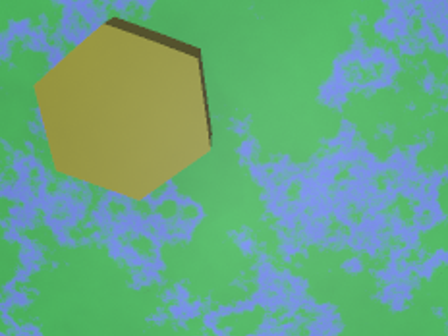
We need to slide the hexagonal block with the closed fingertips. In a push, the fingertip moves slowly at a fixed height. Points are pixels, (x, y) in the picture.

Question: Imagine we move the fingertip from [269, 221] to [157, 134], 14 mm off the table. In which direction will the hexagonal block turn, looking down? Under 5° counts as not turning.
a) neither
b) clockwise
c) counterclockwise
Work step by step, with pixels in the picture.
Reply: In the picture, it goes mostly left.
The center of mass is at [126, 108].
The push's line passes through the center of mass.
Pushing left, through the center of mass, slides it with almost no turn.
Answer: a
